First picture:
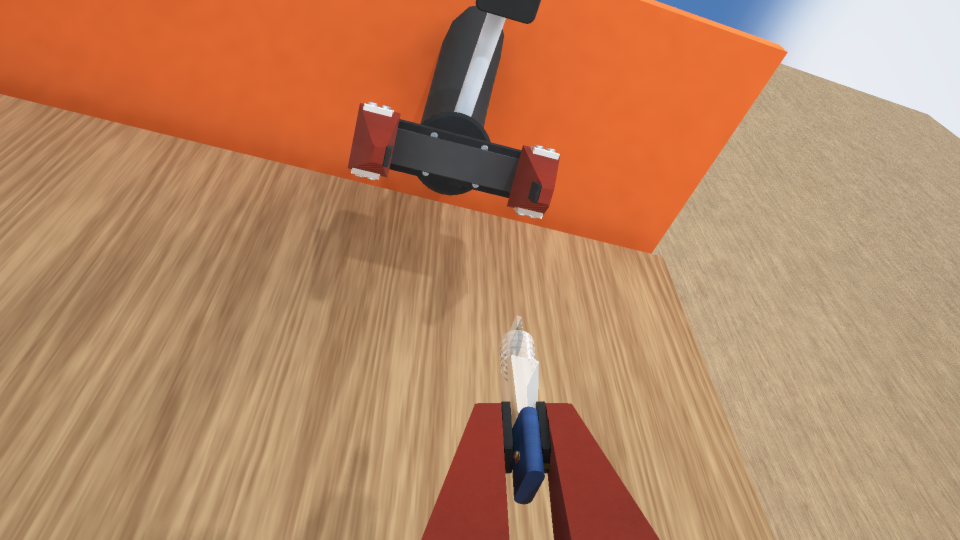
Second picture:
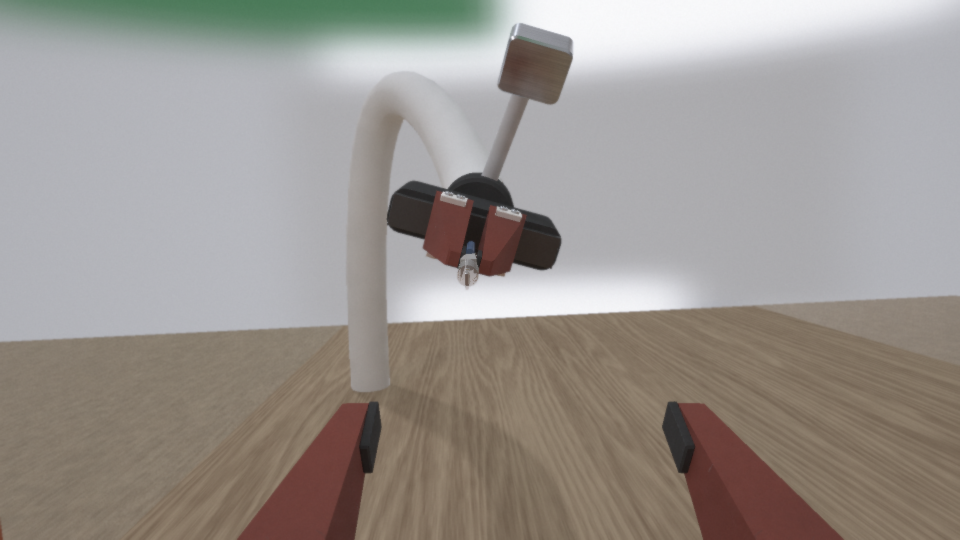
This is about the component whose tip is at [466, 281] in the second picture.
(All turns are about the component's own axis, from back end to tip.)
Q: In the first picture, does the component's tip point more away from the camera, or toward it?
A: Away

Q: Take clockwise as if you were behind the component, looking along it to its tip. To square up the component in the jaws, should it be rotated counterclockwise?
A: Yes
